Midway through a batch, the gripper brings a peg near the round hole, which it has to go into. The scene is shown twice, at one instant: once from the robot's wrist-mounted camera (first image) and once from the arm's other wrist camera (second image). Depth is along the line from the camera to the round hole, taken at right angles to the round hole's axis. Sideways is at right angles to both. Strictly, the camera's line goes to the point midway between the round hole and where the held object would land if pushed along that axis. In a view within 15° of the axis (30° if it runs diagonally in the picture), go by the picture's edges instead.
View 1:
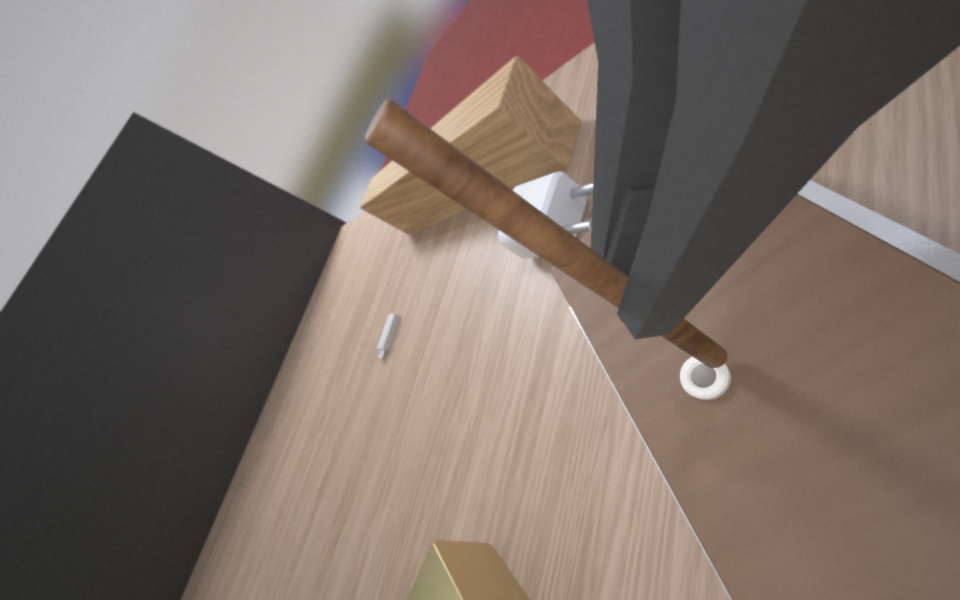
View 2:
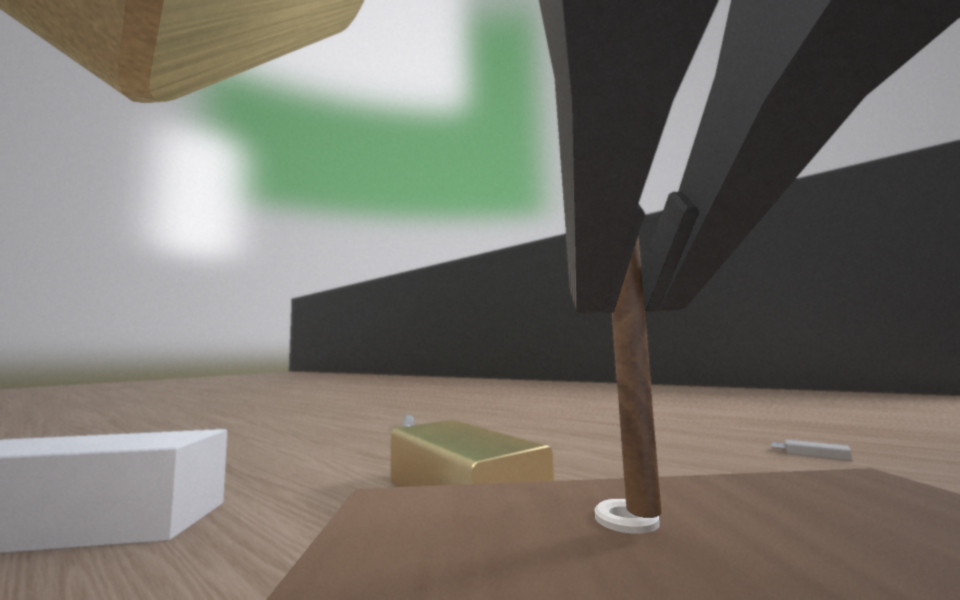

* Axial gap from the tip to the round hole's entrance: 1.2 mm
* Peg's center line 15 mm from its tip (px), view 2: [634, 387]

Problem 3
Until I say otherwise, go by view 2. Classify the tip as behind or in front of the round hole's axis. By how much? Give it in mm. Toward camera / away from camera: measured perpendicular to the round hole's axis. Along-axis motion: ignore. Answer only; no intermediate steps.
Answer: 3.1 mm in front

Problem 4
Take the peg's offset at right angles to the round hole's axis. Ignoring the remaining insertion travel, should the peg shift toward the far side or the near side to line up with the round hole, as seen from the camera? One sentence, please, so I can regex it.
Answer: It should shift toward the far side.
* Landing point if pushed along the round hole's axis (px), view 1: [717, 359]
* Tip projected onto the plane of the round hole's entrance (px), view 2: [644, 521]
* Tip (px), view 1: [714, 356]
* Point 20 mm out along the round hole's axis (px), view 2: [614, 357]
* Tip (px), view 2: [643, 511]
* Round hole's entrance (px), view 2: [625, 509]
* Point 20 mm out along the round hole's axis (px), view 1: [640, 337]

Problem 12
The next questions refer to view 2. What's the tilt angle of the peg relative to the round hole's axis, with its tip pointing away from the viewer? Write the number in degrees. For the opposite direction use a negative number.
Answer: 0

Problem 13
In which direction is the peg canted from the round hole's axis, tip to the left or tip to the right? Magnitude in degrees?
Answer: 0°
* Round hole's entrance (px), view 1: [702, 375]
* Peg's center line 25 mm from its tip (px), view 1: [635, 301]
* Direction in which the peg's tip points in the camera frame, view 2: [0.03, 0.99, -0.13]

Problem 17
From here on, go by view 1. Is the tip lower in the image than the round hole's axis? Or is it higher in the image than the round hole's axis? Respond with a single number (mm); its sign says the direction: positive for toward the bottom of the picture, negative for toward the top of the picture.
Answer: -1.8

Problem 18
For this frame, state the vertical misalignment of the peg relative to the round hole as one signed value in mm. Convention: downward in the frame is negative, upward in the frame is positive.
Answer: +1.8 mm
